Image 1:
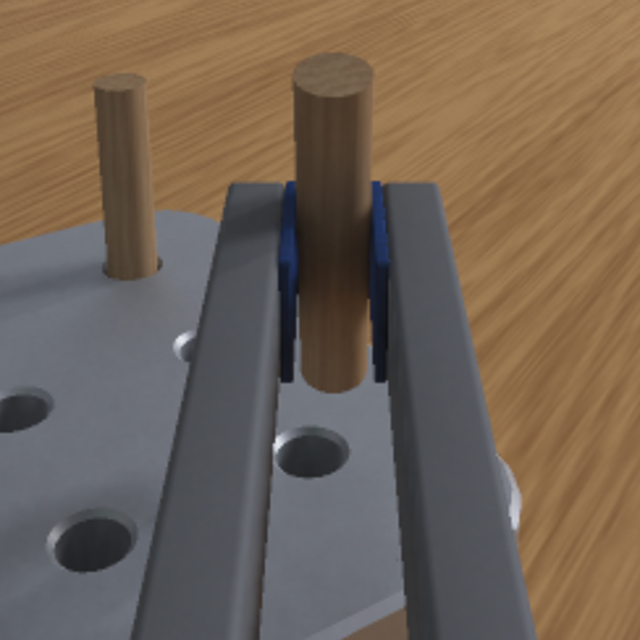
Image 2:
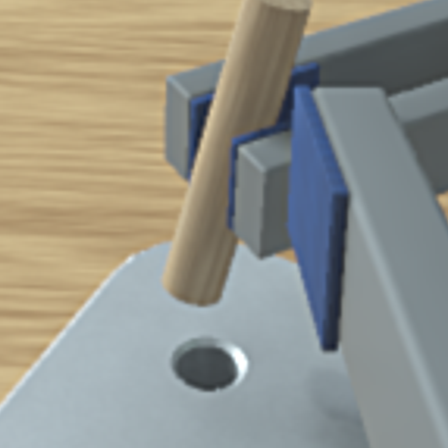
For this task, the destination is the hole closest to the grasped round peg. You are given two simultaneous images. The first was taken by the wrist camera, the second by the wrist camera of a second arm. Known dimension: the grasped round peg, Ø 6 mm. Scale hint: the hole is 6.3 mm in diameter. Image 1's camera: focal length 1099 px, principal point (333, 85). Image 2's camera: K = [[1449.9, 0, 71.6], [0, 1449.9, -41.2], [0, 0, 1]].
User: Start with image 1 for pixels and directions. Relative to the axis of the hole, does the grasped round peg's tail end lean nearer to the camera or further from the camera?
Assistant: Nearer
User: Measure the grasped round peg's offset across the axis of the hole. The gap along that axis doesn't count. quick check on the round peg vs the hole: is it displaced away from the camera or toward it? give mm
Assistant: away from the camera, 0.8 mm
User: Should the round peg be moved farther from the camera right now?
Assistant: No
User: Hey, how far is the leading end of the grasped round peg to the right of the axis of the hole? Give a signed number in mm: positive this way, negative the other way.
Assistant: +2.3
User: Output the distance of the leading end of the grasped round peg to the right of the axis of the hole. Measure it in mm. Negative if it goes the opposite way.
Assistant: +2.3
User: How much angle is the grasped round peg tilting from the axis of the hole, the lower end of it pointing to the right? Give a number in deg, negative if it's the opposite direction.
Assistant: 0
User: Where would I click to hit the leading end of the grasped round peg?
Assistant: (333, 367)
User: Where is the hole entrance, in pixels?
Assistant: (309, 451)
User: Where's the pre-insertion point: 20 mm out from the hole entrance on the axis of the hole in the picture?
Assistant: (307, 257)
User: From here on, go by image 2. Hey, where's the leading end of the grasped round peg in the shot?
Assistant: (191, 287)
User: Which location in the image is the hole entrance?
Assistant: (208, 363)
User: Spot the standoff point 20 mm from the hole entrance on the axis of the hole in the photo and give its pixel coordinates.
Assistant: (215, 203)
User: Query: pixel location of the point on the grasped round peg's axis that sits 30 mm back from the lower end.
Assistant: (274, 12)
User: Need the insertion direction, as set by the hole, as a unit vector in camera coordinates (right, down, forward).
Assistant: [0.01, 0.88, 0.48]
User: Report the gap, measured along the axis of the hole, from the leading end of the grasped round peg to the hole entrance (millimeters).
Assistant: 8.4 mm
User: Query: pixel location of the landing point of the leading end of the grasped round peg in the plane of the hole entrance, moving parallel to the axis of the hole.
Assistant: (189, 352)
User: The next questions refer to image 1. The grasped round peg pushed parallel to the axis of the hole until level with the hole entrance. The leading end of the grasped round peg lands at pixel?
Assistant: (333, 445)
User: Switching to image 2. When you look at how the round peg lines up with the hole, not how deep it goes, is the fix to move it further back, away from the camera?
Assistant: No
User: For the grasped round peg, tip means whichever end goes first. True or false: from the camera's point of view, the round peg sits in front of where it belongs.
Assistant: False
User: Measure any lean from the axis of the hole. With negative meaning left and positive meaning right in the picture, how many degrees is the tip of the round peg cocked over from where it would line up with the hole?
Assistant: -12°
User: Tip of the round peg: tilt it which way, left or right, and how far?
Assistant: 12° to the right
